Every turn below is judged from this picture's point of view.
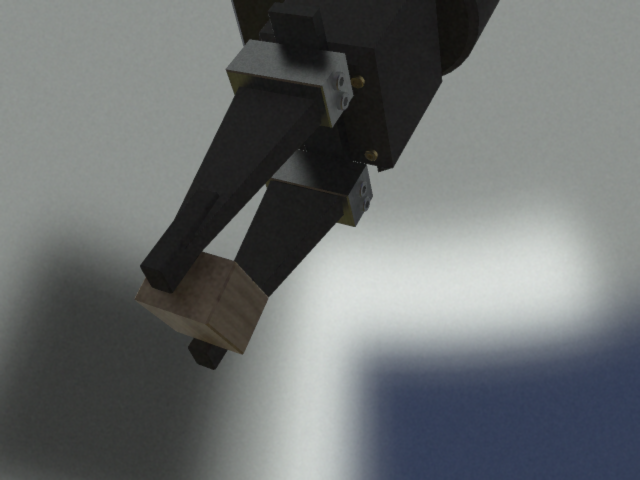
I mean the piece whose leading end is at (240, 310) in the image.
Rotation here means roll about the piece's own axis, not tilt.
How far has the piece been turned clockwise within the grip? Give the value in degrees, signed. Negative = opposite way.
-14.2
